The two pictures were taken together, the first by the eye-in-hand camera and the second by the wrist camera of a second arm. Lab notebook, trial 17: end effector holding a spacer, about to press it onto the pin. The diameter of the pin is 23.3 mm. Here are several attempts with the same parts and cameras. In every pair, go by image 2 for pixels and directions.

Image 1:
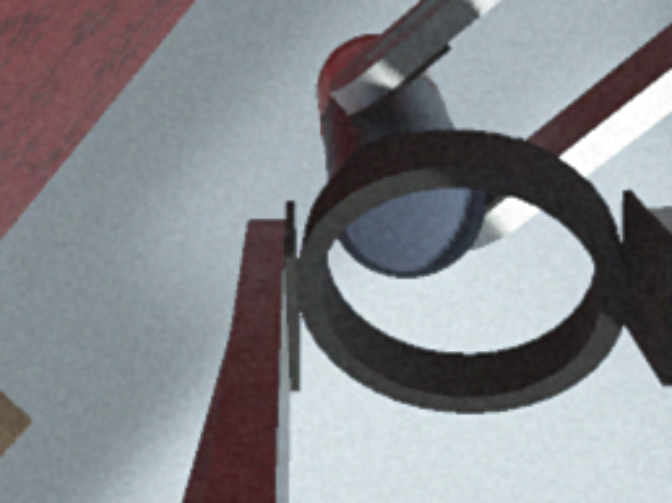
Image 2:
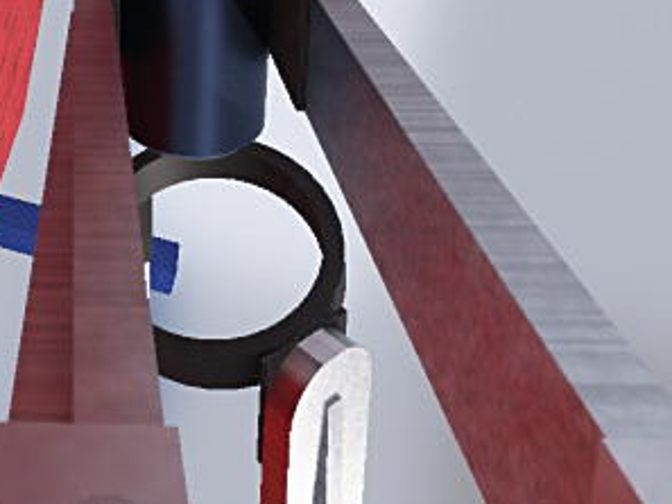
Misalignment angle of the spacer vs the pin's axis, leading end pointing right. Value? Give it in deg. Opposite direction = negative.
-7

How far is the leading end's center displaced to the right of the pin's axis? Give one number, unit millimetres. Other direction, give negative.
+4

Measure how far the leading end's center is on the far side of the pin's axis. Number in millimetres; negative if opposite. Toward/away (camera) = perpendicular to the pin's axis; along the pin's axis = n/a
-3

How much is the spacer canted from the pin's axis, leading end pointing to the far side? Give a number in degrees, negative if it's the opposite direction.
-19

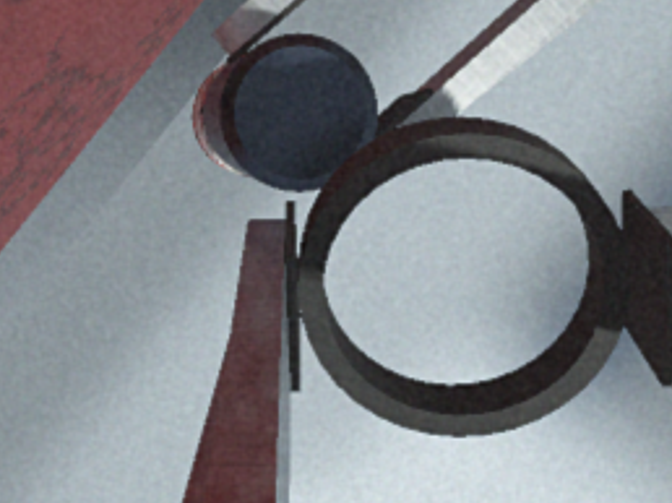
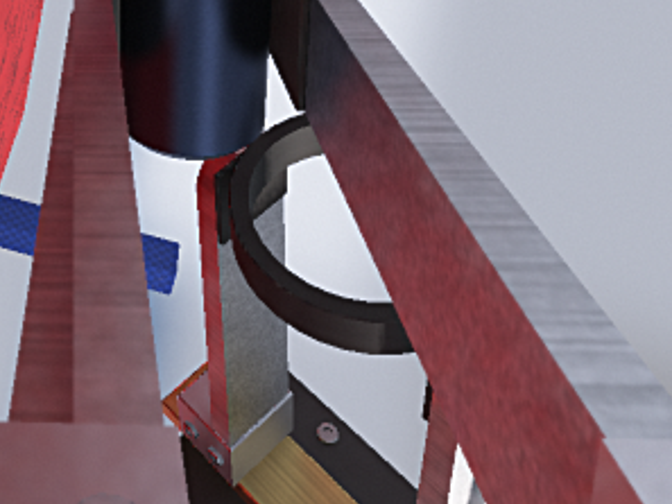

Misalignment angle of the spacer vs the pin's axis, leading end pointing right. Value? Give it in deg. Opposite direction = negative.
-3

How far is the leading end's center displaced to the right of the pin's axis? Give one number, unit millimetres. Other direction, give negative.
+27

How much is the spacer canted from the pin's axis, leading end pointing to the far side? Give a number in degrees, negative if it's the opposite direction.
-17

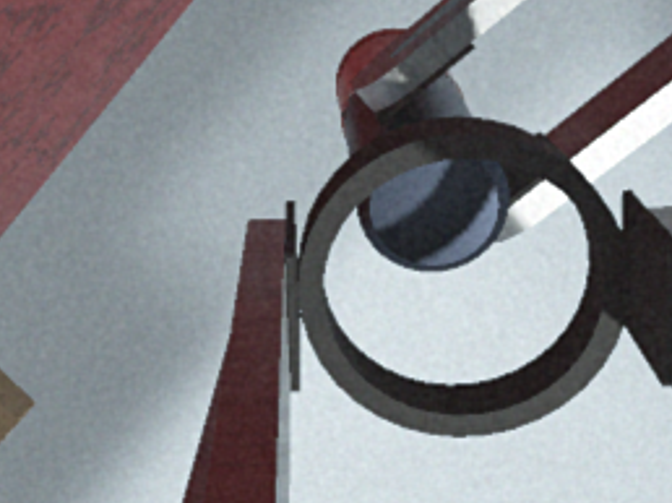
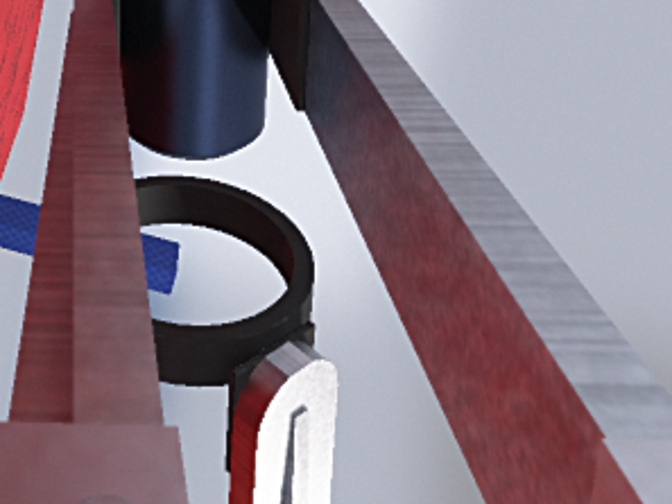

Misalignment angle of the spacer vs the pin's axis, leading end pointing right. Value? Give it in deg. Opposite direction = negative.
0

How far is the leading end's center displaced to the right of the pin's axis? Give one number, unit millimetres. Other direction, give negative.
0

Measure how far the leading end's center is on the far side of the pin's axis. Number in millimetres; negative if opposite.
0

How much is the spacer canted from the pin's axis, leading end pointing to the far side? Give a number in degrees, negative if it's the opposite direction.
0

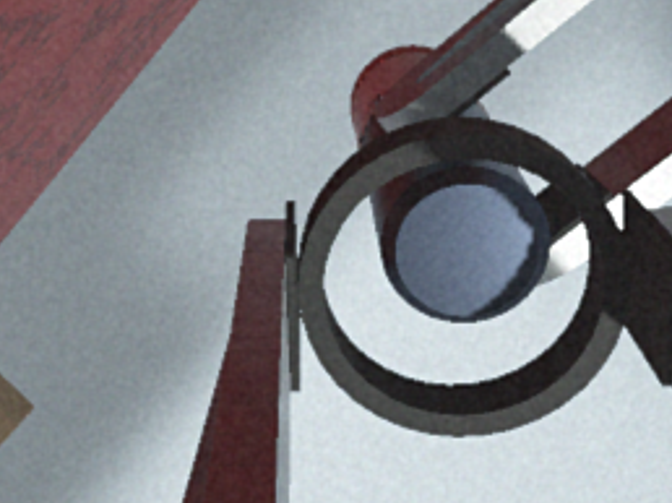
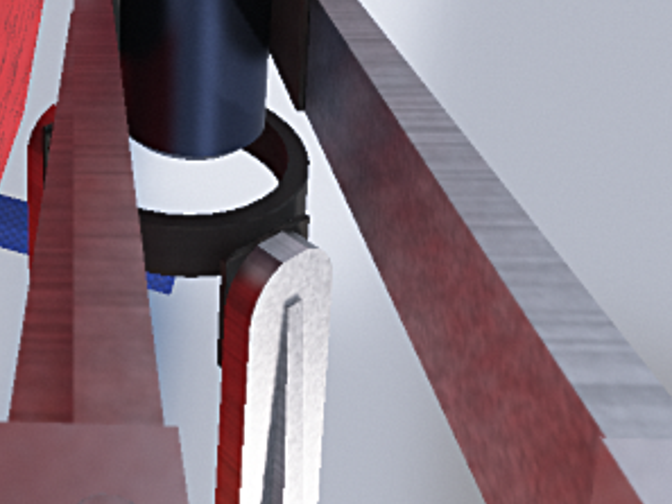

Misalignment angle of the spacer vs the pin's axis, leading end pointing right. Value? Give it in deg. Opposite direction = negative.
0

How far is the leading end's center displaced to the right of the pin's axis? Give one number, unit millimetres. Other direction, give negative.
-2

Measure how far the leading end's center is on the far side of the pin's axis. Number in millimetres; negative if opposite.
+2

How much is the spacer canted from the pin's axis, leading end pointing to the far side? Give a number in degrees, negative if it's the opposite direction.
0

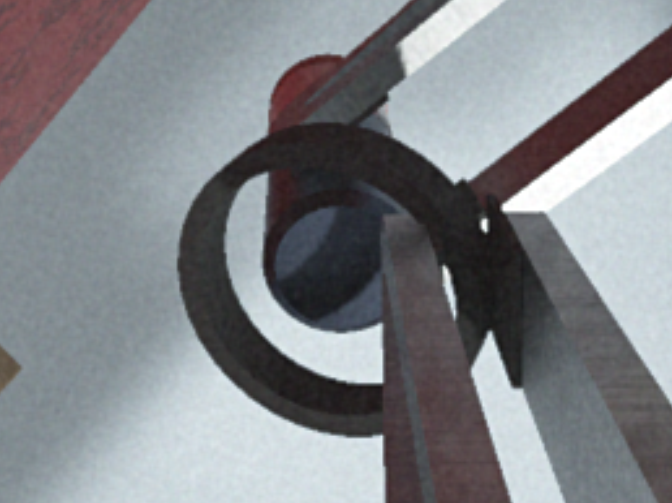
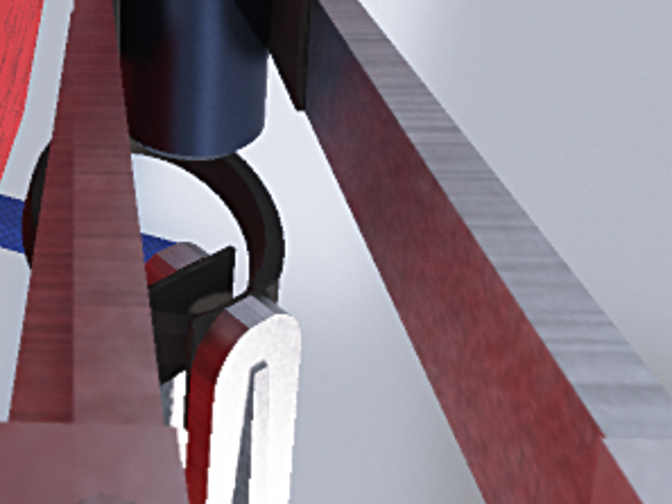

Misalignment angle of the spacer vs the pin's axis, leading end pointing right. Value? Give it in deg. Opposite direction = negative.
+14

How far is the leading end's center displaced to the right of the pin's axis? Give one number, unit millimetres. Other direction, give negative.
-4

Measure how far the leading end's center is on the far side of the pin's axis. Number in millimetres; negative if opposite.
-4

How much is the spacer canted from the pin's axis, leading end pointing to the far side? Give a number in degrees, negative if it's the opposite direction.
-17
